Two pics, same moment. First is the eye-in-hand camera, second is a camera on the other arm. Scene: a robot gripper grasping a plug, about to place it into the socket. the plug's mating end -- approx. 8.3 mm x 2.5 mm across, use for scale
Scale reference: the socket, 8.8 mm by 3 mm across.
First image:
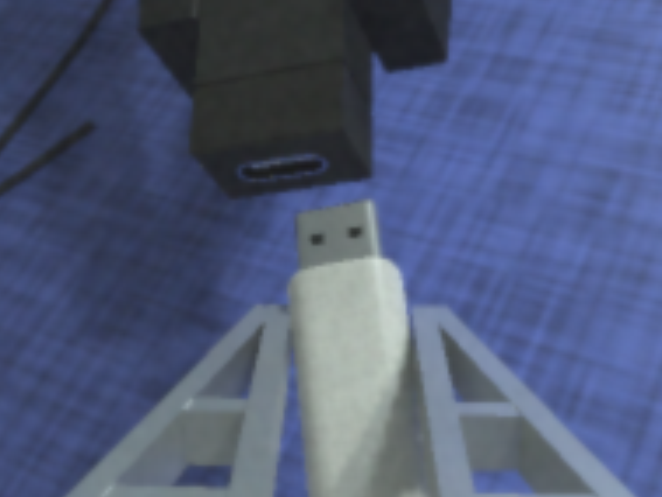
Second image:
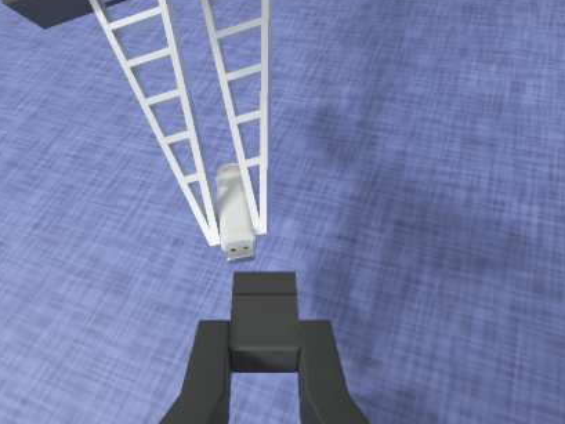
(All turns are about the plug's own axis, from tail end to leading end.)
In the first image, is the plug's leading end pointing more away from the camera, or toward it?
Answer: Away
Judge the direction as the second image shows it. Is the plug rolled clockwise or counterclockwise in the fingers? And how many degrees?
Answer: Clockwise, 11°
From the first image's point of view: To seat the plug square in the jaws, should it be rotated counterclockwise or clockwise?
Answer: Clockwise
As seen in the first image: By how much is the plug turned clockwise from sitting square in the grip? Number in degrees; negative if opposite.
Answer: -11
